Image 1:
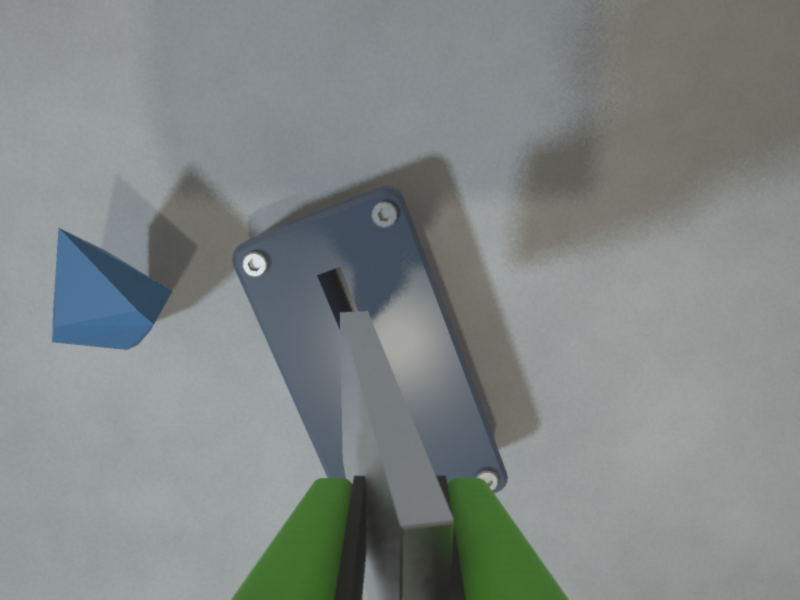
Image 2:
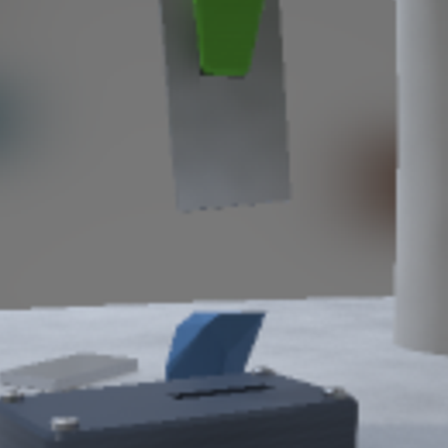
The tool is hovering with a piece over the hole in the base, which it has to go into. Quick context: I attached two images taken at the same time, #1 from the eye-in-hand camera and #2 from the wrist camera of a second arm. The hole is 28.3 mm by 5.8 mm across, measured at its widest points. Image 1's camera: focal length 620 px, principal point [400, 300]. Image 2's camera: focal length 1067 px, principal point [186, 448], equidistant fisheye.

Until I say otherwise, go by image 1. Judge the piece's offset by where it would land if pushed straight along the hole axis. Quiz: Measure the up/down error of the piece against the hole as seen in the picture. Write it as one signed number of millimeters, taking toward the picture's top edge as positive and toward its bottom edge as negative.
+1 mm

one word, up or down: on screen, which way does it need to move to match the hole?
down

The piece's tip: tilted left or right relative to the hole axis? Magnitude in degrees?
10° left

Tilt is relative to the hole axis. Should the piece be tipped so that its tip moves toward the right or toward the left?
Its tip should move toward the right.

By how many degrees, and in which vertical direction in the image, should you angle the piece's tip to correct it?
6° down

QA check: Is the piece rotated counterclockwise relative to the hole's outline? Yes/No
No

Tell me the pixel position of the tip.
[354, 388]

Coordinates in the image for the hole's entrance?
[351, 325]

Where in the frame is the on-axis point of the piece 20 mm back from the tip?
[372, 455]

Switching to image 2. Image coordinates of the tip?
[233, 204]

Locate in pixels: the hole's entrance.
[222, 391]

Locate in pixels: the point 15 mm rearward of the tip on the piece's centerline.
[229, 142]

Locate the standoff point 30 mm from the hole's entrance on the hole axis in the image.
[224, 269]

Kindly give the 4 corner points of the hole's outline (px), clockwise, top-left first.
[166, 395], [264, 384], [276, 388], [177, 399]

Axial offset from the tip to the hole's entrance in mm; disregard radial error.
46 mm

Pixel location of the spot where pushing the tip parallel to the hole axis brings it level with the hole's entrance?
[230, 394]

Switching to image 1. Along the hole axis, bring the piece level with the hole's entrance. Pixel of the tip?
[366, 319]
